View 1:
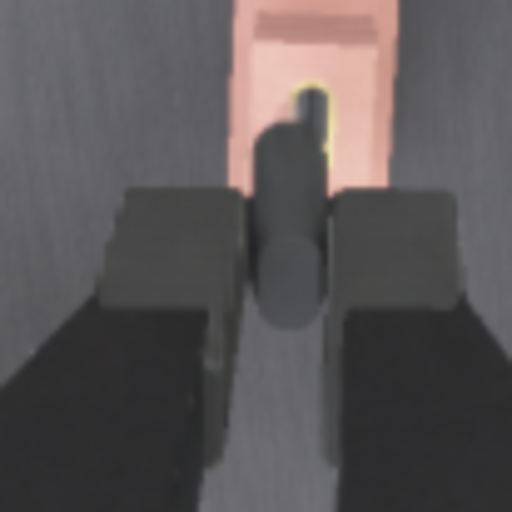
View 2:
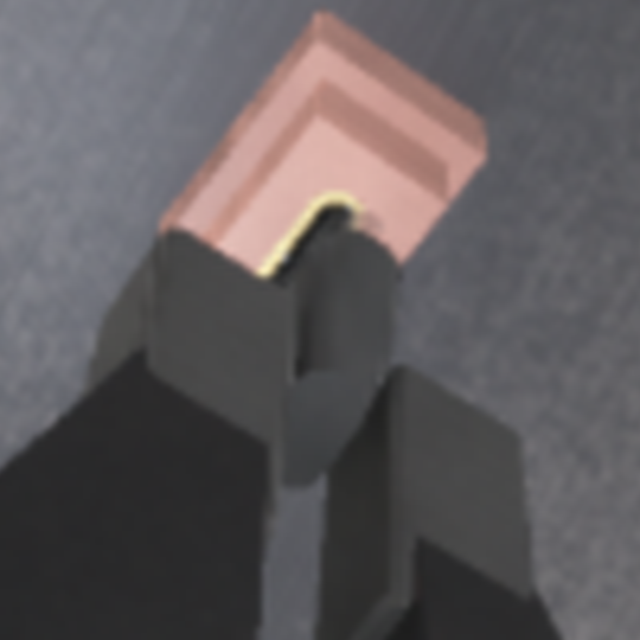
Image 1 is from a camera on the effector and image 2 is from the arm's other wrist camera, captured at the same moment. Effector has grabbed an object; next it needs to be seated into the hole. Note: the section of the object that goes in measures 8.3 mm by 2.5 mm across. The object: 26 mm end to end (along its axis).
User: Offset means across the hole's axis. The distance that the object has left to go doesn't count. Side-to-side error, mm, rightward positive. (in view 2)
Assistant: 2.1 mm
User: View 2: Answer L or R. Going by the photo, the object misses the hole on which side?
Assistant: R
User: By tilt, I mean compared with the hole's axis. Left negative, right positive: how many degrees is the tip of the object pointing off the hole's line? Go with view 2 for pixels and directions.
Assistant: 2°
